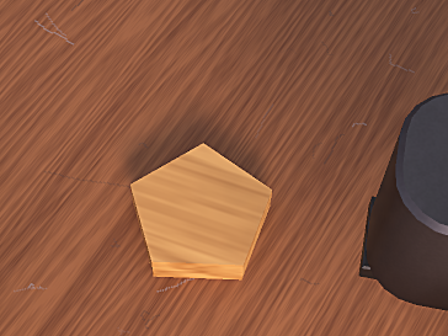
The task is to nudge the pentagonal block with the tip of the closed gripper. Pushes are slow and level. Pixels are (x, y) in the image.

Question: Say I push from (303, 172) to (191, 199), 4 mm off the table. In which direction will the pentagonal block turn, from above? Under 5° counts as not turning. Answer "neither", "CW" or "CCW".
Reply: CCW
